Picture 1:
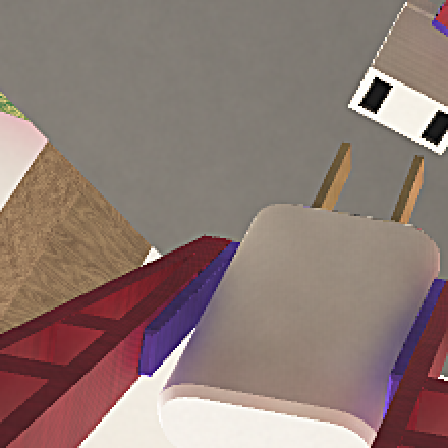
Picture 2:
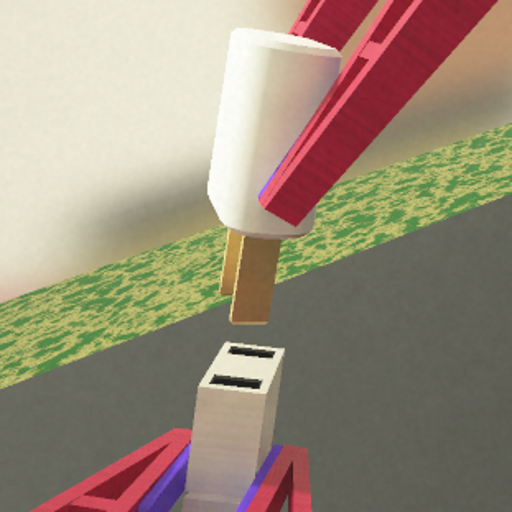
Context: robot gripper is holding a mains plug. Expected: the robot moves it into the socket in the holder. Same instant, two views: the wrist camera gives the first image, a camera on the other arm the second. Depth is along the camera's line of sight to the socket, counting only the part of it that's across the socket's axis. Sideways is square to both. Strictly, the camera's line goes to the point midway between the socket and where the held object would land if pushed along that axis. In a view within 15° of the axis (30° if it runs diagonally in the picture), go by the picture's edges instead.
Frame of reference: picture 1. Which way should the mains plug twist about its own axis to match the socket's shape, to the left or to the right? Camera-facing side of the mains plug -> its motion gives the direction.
Right
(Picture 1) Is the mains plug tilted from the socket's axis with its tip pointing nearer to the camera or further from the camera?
Further
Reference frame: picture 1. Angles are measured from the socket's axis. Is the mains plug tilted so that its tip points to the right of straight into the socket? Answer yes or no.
no
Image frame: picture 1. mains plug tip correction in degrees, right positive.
1.8
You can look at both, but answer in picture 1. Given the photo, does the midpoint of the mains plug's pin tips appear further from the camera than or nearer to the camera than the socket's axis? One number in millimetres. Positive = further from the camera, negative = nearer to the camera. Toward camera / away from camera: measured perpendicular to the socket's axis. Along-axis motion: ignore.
1.7
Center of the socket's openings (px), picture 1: (406, 111)
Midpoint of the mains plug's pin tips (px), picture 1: (383, 160)
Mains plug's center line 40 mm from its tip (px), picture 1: (293, 376)
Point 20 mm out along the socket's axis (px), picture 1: (367, 196)
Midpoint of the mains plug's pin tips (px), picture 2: (242, 308)
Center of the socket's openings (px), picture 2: (244, 366)
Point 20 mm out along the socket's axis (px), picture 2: (258, 258)
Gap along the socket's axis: 10.6 mm
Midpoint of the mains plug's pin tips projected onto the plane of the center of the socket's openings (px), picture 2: (234, 365)
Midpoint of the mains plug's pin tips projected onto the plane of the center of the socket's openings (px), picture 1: (403, 117)
